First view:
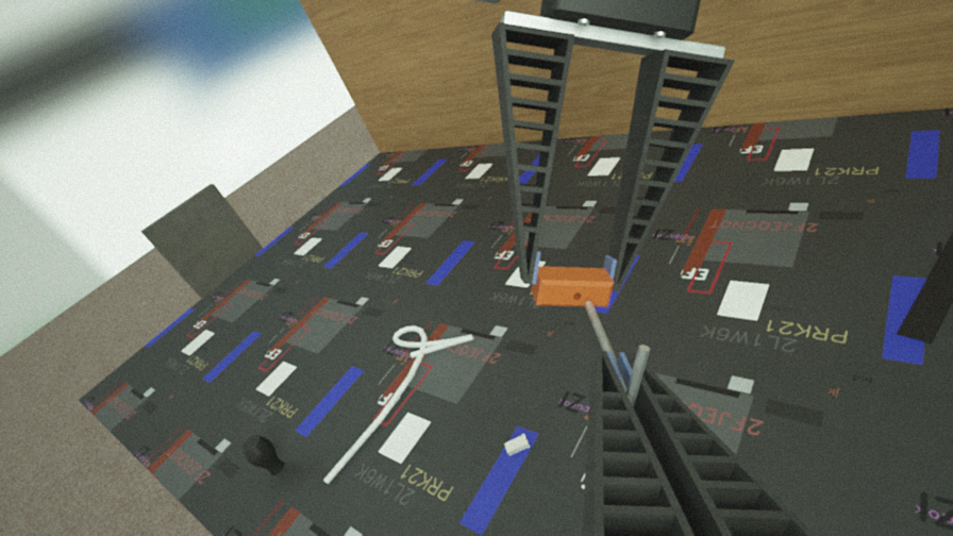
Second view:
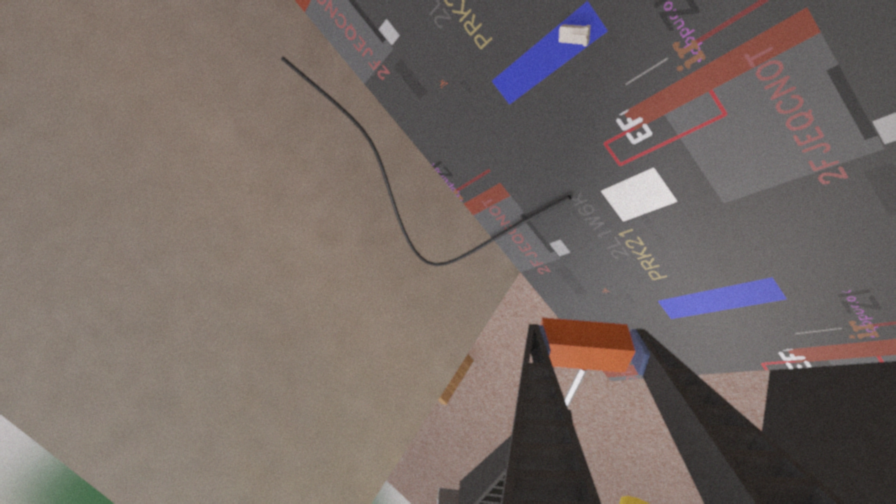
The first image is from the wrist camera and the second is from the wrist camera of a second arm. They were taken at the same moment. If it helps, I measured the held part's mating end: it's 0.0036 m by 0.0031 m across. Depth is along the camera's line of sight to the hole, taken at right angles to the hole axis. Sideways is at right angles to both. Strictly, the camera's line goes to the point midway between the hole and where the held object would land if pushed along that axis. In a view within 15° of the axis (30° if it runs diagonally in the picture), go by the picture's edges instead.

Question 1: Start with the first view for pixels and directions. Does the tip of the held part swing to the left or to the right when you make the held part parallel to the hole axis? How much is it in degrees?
3° left

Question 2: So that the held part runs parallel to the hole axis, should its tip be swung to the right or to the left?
left

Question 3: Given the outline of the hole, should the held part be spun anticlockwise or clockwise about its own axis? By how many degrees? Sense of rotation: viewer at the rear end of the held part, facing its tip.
Can't tell exactly from this view: somewhere between 9° clockwise and 27° anticlockwise. I'd look again from closer, or from another side.

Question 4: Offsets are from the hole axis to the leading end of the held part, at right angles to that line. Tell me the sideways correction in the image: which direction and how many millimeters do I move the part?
Left, 2.8 mm

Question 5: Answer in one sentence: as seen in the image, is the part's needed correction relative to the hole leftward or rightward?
Its needed correction is leftward.

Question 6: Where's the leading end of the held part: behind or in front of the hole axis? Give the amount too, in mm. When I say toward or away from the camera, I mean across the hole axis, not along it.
1.8 mm behind
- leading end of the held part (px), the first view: (588, 303)
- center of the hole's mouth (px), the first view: (577, 296)
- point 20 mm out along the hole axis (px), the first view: (589, 319)
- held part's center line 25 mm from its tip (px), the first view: (601, 334)
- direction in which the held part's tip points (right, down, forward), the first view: [-0.02, -0.46, 0.89]
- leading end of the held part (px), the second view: (583, 367)
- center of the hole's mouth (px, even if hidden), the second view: (579, 357)
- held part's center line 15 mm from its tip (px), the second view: (574, 387)
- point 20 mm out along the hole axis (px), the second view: (569, 384)
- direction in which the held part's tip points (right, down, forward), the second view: [0.11, -0.75, -0.65]
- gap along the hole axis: 6.9 mm
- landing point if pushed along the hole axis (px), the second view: (587, 358)
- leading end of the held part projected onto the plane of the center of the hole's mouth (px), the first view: (584, 296)
